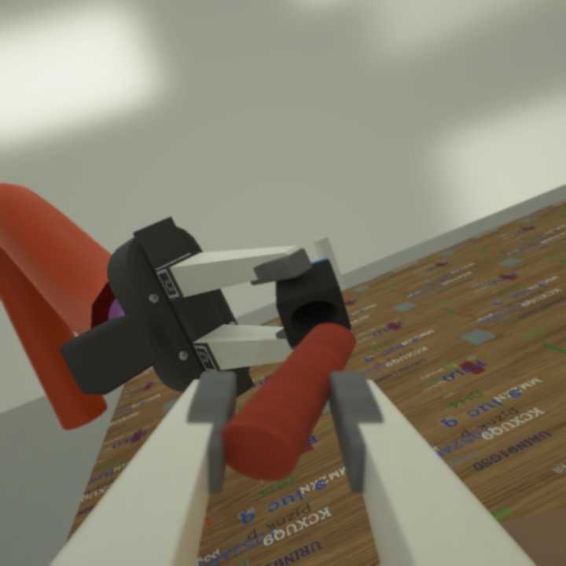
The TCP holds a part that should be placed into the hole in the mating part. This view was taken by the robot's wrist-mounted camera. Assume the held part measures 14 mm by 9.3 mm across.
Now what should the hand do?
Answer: Swing the part's back end 15° right and 14° away from the camera, pivoting on its tip. Roll it 25° counterclockwise, as seen from its back end. Move the part 4 mm left and 3 mm toward the camera. Then slide it straight in.
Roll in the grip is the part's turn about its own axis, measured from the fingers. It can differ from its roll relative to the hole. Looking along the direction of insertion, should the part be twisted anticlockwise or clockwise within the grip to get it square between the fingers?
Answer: anticlockwise
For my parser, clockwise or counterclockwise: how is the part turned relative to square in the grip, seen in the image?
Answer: clockwise
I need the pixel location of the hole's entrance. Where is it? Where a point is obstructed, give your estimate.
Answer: (314, 317)
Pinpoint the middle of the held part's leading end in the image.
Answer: (332, 338)
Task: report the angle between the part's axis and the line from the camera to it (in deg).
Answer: 19°
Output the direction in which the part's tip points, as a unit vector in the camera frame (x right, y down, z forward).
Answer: [0.29, -0.16, 0.94]
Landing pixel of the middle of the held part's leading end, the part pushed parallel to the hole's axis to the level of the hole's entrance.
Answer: (328, 321)
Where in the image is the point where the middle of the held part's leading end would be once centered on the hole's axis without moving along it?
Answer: (317, 334)
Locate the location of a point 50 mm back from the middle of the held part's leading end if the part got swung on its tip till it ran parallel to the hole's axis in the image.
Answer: (361, 450)
